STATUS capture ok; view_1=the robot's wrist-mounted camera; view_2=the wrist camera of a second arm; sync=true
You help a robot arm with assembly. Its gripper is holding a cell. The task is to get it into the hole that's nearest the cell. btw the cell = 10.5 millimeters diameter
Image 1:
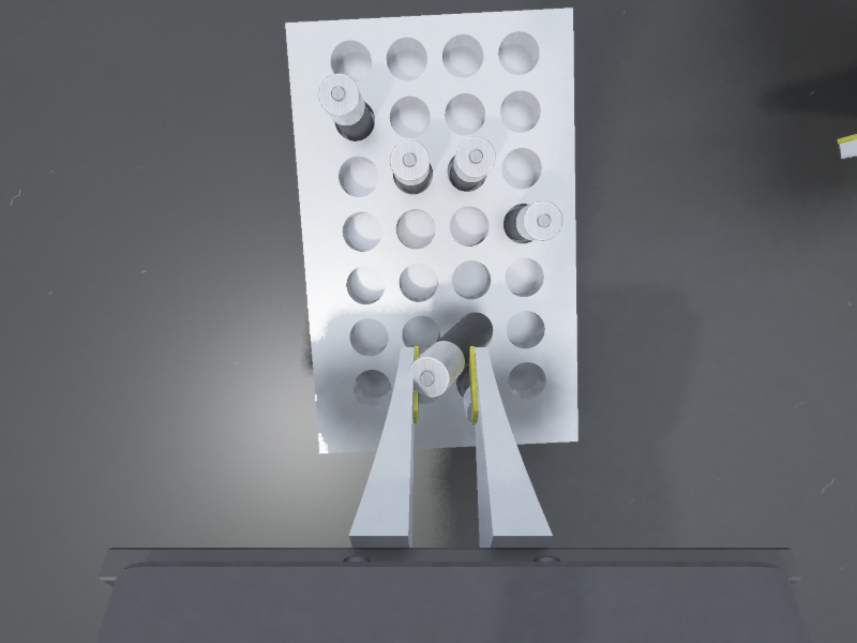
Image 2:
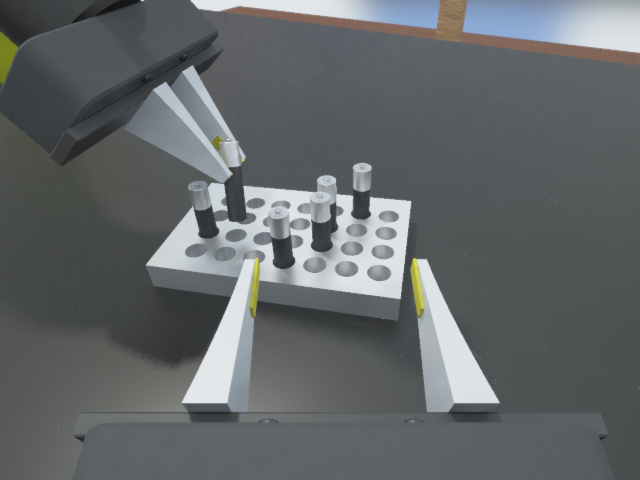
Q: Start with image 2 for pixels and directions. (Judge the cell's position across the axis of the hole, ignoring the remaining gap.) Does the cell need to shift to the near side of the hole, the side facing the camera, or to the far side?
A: far

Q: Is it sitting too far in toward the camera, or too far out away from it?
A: Too far in toward the camera

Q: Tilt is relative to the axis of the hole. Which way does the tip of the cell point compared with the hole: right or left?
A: Left

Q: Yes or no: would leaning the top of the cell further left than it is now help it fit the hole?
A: yes

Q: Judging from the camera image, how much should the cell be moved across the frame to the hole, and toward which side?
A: 3 mm toward the left

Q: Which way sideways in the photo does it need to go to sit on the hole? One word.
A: left

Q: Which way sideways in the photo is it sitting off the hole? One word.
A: right

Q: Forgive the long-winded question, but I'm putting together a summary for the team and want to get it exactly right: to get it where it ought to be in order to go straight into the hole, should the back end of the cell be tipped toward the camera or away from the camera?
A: Toward

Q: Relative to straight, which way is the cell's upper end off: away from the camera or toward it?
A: Its upper end is off away from the camera.
